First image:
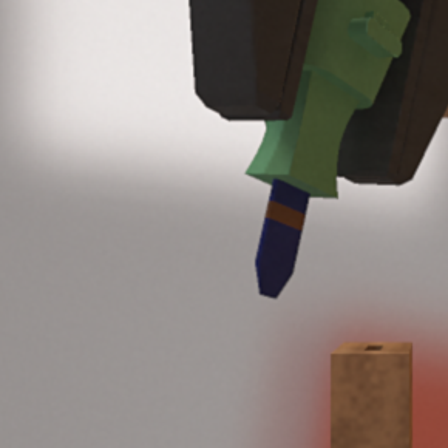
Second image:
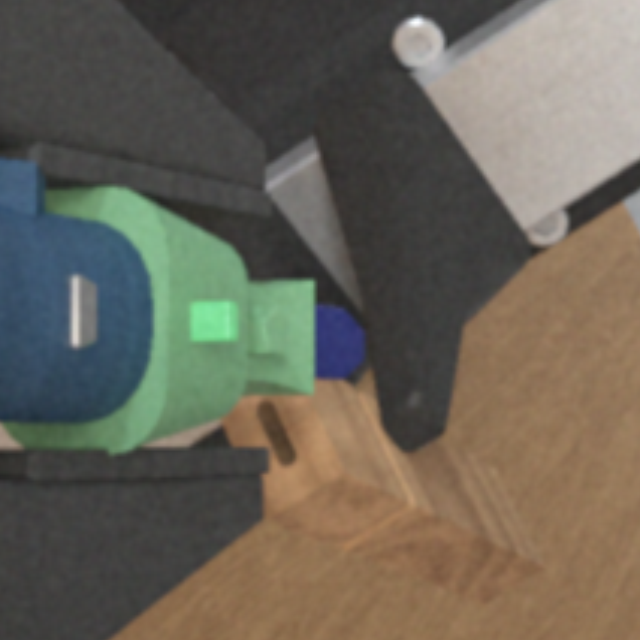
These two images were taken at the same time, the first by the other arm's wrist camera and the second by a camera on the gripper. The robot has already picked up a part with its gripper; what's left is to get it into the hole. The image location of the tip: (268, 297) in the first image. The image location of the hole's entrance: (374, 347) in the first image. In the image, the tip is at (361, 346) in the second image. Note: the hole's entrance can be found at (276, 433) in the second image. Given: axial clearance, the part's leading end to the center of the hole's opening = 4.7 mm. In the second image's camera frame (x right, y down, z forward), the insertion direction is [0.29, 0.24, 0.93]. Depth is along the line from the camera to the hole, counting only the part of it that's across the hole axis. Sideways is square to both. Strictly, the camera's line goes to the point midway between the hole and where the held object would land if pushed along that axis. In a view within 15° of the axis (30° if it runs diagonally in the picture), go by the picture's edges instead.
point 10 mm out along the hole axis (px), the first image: (373, 239)
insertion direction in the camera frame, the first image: [0.00, 1.00, 0.03]
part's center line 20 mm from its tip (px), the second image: (188, 331)
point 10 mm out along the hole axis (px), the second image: (207, 399)
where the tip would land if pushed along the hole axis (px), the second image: (389, 363)
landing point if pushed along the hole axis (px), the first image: (268, 347)

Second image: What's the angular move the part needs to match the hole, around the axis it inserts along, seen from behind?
32.7 degrees counterclockwise

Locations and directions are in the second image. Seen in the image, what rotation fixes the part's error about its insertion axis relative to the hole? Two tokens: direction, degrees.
anticlockwise 32.7

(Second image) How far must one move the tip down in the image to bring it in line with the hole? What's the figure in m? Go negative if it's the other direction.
0.0083

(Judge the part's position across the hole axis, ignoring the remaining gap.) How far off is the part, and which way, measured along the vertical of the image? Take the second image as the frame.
8.3 mm toward the top

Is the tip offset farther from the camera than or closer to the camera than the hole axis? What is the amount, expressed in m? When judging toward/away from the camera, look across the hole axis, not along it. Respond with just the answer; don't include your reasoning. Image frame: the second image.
0.0053 m closer

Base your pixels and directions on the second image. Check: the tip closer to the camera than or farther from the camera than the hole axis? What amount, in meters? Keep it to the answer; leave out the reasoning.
0.0053 m closer

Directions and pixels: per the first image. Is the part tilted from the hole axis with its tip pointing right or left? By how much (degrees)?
12.1° left

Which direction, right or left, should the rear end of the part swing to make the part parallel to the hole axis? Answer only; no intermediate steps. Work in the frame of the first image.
left
